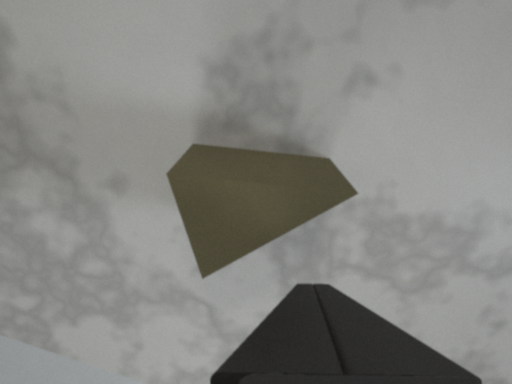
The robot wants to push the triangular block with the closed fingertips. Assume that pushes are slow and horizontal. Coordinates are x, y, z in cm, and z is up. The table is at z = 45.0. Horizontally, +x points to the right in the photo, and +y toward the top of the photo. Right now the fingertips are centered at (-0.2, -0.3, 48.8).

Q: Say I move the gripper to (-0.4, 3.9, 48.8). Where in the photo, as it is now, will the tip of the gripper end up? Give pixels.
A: (315, 183)

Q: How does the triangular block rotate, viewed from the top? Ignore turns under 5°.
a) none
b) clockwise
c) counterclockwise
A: c
